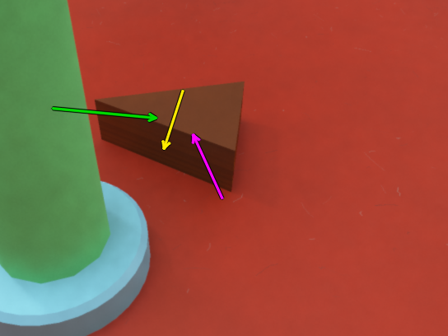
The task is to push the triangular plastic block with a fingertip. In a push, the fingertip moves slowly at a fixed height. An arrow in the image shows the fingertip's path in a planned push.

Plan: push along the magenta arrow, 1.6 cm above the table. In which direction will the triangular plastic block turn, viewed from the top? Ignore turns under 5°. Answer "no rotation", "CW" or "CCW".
CCW
